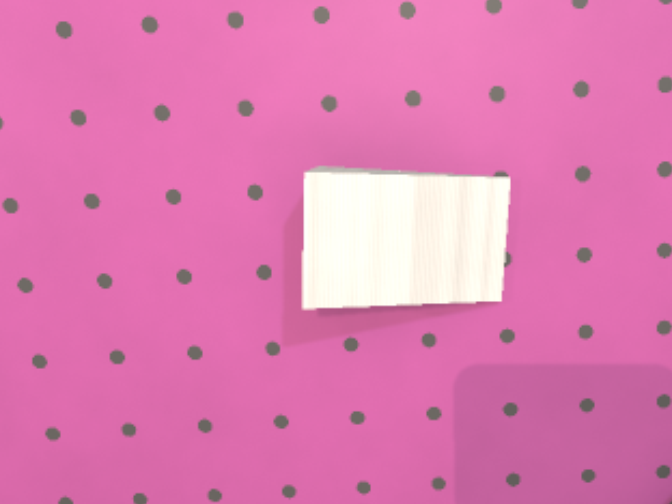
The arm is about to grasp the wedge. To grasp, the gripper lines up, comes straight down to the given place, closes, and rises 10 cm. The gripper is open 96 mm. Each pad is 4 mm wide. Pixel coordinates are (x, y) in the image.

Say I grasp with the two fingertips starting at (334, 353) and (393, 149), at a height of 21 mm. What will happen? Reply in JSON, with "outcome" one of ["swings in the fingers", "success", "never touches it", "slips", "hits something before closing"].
{"outcome": "success"}
